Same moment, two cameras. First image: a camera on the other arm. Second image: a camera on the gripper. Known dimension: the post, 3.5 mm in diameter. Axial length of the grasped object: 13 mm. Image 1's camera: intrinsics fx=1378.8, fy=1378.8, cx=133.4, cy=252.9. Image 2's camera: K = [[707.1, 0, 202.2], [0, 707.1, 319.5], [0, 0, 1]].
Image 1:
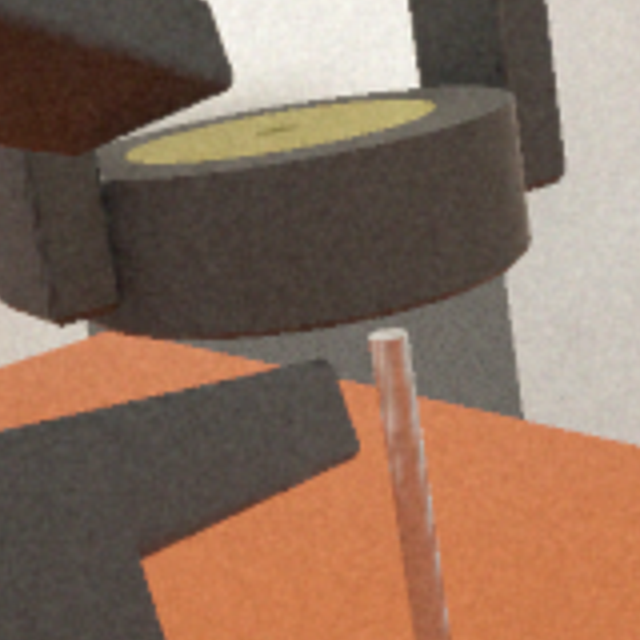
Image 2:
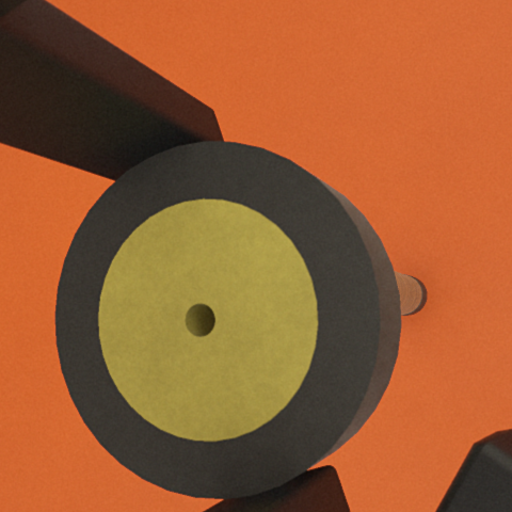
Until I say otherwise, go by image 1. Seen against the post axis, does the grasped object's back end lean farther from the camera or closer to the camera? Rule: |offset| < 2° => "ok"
ok
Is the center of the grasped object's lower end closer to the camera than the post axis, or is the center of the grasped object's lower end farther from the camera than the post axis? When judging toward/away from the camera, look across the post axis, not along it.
closer
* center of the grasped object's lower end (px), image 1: (300, 274)
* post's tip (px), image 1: (388, 334)
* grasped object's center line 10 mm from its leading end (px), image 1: (283, 164)
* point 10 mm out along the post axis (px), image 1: (372, 227)
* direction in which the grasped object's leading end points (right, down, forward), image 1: [0.17, 0.97, 0.19]
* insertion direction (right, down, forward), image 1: [0.17, 0.97, 0.19]
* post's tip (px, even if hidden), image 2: (260, 268)
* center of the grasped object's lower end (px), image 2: (243, 320)
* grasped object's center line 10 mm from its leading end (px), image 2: (211, 320)
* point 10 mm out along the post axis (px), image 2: (231, 262)
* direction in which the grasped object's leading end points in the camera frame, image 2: [0.43, 0.00, 0.90]
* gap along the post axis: 7.1 mm
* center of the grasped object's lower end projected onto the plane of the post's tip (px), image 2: (263, 320)
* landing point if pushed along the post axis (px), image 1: (312, 351)
